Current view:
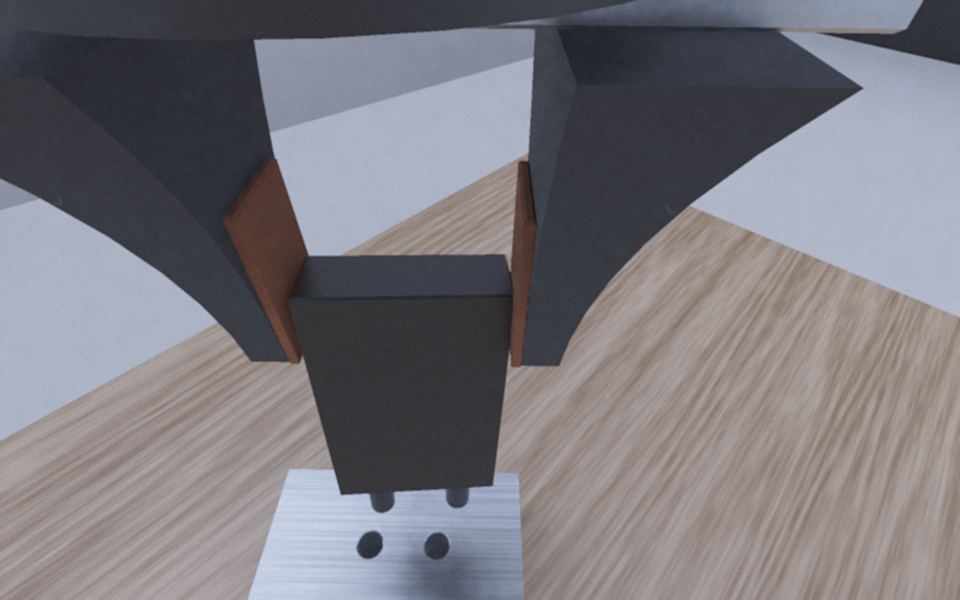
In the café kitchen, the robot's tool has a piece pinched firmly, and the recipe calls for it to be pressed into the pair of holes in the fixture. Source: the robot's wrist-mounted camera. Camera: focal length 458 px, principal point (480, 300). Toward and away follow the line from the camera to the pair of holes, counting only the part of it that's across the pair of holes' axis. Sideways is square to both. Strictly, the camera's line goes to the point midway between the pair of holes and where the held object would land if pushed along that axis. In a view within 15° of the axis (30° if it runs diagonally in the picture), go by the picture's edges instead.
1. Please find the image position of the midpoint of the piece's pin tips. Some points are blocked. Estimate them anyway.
(420, 500)
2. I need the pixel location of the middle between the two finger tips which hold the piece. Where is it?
(410, 331)
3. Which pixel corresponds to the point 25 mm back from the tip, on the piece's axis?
(417, 442)
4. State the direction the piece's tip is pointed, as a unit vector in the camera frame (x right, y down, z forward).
[-0.05, 0.78, 0.62]
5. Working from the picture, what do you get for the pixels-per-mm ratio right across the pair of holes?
3.7
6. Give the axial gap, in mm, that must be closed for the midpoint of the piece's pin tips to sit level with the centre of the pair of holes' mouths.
20 mm
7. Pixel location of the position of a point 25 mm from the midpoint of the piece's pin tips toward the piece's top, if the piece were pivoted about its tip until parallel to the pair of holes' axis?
(410, 454)
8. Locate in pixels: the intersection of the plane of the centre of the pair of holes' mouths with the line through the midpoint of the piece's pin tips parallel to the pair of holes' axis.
(426, 528)
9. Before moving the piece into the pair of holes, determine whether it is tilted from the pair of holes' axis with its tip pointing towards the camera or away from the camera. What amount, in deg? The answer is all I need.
5° towards
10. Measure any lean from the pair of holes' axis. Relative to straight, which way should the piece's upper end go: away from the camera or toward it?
Its upper end should go toward the camera.
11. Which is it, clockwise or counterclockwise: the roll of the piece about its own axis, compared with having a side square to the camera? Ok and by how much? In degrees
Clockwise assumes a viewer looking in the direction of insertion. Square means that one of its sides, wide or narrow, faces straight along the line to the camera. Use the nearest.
4° clockwise
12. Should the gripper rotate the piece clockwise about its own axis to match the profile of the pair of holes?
yes
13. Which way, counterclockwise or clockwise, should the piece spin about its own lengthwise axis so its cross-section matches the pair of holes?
clockwise
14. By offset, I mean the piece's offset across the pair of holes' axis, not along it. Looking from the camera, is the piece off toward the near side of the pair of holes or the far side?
Far side
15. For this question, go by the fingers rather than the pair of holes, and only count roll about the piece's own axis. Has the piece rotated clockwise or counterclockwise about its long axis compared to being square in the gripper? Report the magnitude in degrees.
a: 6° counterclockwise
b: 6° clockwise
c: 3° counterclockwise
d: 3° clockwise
a
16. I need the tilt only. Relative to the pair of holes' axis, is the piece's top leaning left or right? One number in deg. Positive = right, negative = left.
5
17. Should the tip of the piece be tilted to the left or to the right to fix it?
The tip should be tilted to the right.
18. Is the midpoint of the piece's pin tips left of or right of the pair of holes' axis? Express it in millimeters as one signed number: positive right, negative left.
7
